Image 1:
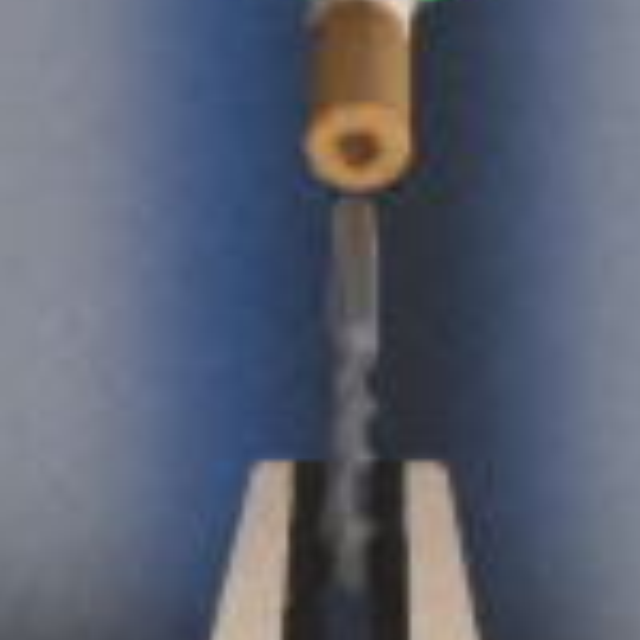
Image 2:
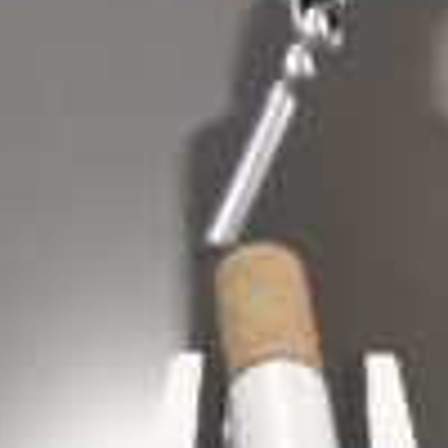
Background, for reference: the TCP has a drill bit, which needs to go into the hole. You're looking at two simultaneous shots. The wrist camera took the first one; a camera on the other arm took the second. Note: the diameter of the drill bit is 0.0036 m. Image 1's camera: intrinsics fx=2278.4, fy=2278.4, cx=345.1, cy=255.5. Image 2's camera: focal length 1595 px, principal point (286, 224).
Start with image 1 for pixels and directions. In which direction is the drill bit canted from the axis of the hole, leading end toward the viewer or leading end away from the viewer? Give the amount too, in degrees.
Away, 19.3°
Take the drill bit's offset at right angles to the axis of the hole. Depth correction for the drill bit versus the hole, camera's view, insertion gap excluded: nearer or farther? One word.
nearer
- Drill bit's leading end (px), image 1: (354, 216)
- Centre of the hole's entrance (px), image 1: (356, 149)
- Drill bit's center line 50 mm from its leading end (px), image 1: (351, 465)
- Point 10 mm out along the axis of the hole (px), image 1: (354, 222)
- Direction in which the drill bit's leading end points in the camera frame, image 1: [0.01, -0.34, 0.94]
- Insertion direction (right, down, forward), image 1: [0.02, -0.63, 0.78]
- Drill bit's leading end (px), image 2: (215, 256)
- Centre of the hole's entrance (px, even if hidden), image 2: (258, 278)
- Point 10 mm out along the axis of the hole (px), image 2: (249, 218)
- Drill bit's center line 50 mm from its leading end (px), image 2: (321, 16)
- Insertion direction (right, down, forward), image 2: [0.11, 0.59, -0.80]
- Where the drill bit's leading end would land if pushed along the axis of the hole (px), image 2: (218, 281)
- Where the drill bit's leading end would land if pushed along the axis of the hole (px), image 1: (355, 186)
